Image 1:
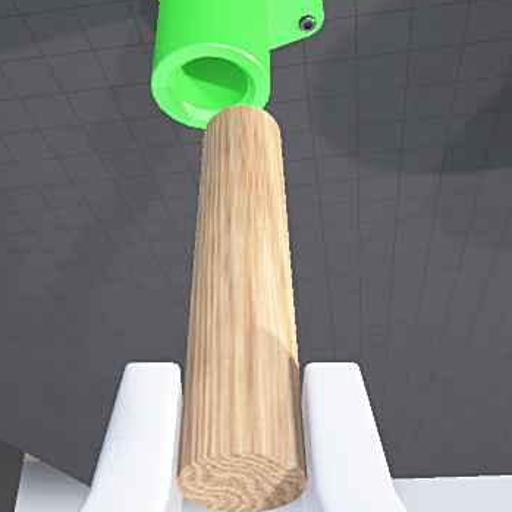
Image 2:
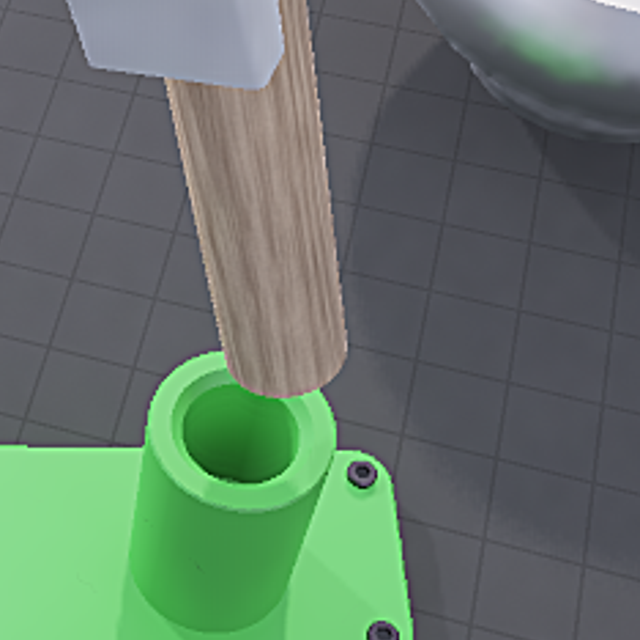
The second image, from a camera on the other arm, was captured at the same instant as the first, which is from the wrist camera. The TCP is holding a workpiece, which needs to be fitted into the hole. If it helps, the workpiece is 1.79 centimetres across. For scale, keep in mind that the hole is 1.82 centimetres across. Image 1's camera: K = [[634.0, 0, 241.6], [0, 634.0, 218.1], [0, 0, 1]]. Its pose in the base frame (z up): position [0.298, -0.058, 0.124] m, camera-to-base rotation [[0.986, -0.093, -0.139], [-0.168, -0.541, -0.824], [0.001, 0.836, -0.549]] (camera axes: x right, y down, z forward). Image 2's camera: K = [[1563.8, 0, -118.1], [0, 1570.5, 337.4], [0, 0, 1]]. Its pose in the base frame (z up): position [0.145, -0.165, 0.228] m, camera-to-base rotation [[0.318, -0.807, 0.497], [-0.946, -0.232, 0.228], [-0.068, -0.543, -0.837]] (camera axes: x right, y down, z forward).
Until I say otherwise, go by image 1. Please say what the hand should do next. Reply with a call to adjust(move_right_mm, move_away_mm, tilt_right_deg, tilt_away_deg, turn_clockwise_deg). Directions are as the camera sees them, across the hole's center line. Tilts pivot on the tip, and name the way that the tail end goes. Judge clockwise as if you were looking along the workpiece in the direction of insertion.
adjust(-7.6, -1.9, 1, 15, 0)
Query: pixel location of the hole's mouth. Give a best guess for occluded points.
(210, 90)
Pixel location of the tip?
(242, 137)
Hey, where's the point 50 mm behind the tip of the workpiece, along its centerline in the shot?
(242, 301)
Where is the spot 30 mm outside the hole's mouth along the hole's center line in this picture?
(207, 190)
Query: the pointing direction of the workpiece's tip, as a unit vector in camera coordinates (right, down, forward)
[0.00, -0.67, 0.74]
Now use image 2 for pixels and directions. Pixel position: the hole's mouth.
(241, 427)
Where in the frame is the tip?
(285, 349)
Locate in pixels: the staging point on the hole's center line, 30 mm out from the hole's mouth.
(268, 320)
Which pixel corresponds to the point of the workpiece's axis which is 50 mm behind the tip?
(244, 107)
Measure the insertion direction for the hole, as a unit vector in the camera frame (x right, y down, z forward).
[0.07, 0.54, 0.84]
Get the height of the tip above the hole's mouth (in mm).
13.2 mm
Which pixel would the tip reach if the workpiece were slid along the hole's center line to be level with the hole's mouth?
(272, 394)
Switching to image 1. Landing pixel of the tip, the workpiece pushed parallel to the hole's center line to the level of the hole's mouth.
(241, 96)
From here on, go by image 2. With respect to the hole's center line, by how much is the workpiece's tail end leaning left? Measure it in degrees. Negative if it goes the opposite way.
15
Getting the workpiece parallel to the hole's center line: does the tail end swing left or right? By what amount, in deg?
right, 15 degrees
